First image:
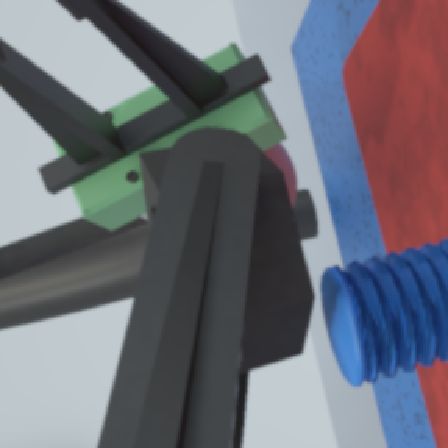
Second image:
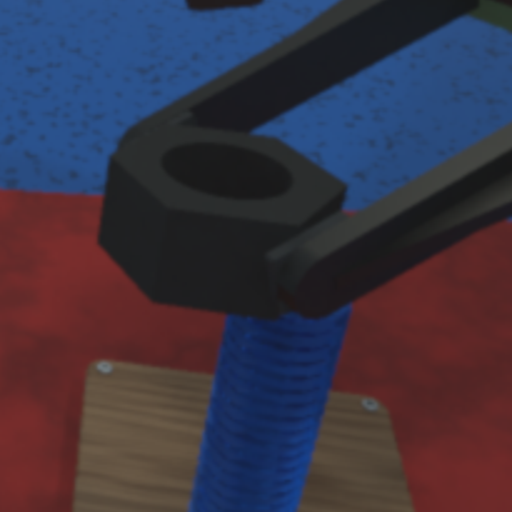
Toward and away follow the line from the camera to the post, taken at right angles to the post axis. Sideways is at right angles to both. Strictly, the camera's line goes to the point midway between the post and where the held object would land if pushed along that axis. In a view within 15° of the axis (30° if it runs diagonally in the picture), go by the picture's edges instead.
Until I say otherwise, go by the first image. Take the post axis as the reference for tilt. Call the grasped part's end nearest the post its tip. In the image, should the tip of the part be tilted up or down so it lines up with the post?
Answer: down
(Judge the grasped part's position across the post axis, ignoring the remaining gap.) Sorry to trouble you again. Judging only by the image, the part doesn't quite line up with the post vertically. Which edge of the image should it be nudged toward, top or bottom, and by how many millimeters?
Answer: Bottom, 18.5 mm
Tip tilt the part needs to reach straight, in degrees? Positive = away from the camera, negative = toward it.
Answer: -4°
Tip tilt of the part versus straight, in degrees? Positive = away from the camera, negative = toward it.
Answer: +4°
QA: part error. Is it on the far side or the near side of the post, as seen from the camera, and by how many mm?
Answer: Far side, 5.5 mm
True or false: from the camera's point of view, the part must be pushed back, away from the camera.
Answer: False
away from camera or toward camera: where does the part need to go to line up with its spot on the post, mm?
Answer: toward camera, 5.5 mm
